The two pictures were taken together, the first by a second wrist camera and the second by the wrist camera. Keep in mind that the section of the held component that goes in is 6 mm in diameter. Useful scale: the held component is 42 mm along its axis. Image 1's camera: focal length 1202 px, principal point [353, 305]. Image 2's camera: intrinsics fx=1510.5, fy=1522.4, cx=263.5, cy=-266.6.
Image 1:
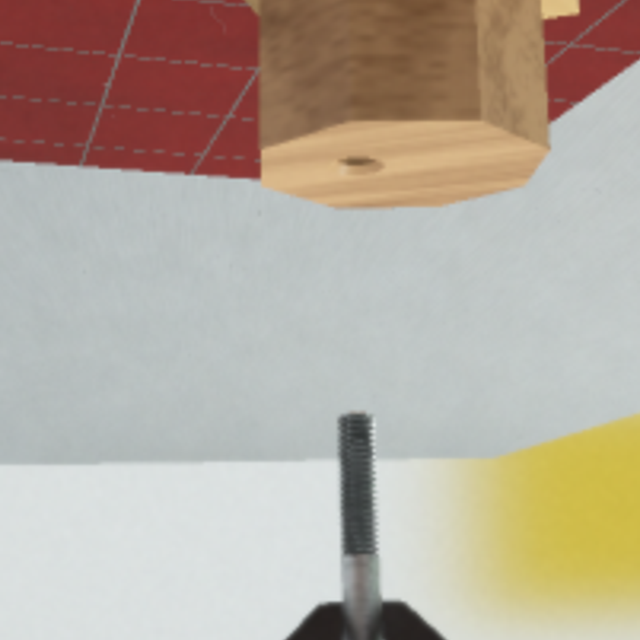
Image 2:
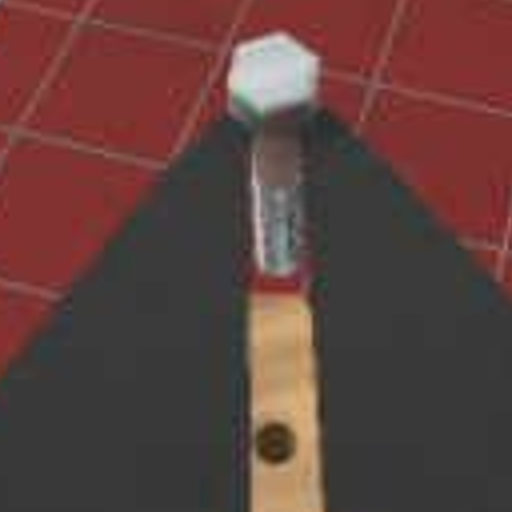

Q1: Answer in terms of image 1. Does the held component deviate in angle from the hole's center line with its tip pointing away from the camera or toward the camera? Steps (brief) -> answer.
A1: If it were straight, the held component would be seen about 84° from end-on
It's seen about 74° from end-on
Its rear end leans 84 - 74 = 10° toward the camera, so its tip points away from the camera
So: Away
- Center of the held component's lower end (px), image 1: [356, 417]
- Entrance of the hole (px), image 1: [356, 166]
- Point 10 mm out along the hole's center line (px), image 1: [358, 226]
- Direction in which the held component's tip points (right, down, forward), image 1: [-0.03, -0.93, 0.36]
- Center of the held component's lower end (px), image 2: [278, 257]
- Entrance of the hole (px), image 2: [275, 437]
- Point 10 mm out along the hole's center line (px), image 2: [274, 396]
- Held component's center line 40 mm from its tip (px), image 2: [273, 81]
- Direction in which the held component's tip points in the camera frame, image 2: [0.02, 0.73, 0.69]
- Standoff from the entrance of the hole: 40.6 mm
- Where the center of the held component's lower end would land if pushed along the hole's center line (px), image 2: [282, 437]
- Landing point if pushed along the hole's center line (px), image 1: [349, 166]

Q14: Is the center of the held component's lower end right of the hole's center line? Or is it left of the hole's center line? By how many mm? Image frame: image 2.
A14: Right, 1.1 mm
